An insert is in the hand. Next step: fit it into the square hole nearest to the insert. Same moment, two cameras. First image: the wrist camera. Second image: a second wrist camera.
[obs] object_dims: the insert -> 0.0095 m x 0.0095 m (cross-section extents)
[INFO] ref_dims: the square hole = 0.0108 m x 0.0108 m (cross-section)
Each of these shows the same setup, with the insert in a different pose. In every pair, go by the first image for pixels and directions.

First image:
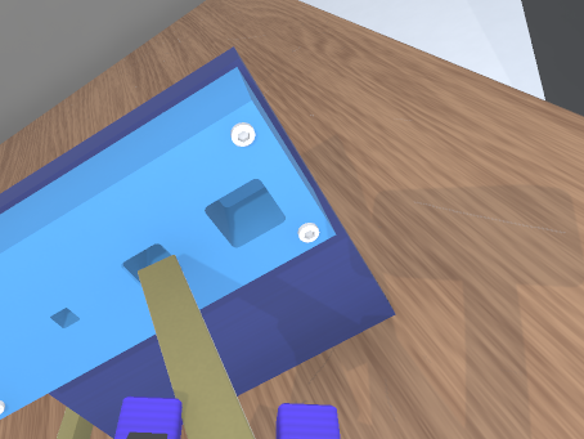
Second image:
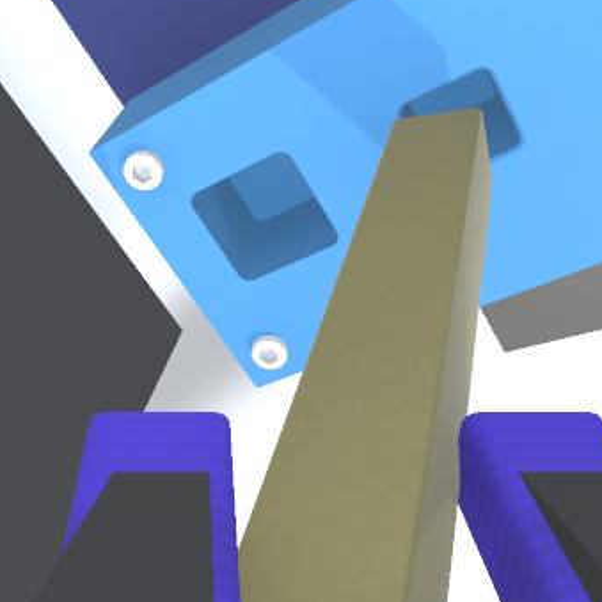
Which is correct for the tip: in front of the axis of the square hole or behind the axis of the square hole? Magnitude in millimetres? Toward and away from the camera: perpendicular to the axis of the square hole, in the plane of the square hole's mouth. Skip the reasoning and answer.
in front, 1 mm
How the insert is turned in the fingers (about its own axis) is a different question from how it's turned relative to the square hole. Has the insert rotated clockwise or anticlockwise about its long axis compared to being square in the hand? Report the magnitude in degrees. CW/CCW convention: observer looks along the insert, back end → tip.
anticlockwise, 19 degrees
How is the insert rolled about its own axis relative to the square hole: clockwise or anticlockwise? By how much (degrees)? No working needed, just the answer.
clockwise, 15 degrees
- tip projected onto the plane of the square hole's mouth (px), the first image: [162, 263]
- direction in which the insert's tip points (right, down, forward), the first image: [-0.35, -0.42, 0.84]

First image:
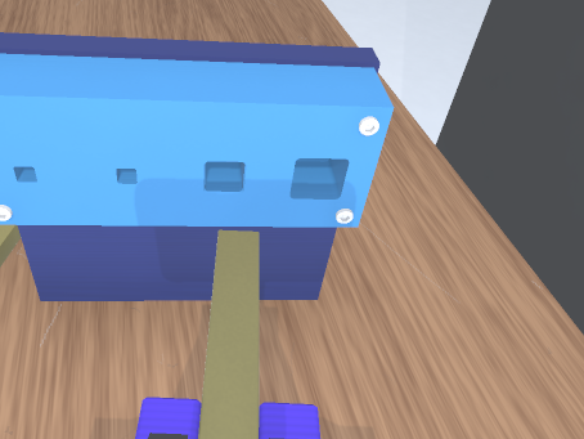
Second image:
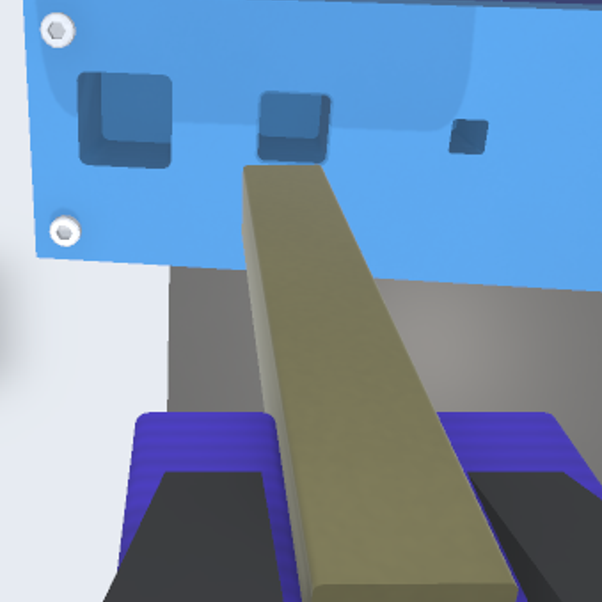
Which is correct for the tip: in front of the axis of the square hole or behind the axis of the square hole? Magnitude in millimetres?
in front, 3 mm
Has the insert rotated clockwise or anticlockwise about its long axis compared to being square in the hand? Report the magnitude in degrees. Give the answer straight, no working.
0 degrees
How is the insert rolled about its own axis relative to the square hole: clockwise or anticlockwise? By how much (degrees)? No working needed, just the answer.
anticlockwise, 2 degrees
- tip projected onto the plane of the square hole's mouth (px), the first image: [233, 169]
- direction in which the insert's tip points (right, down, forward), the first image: [0.02, -0.60, 0.80]
